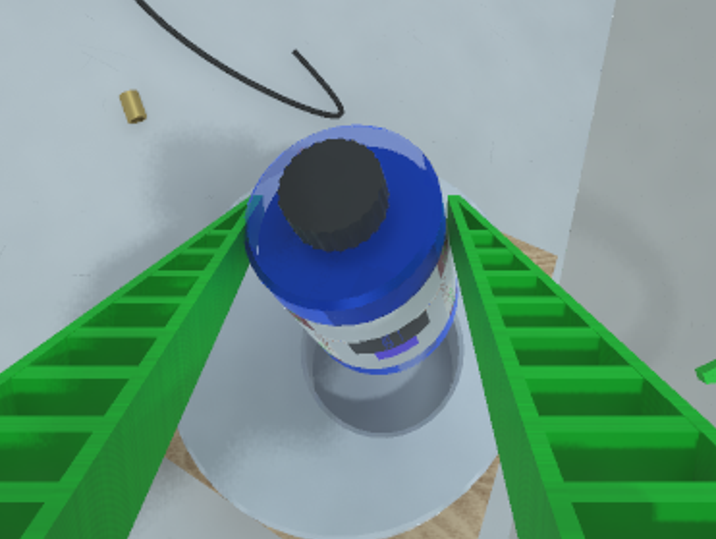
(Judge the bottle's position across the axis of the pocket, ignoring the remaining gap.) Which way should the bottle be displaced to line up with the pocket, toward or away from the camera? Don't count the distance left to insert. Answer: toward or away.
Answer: toward
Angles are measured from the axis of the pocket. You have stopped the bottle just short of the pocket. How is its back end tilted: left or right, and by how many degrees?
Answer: Left, 10°
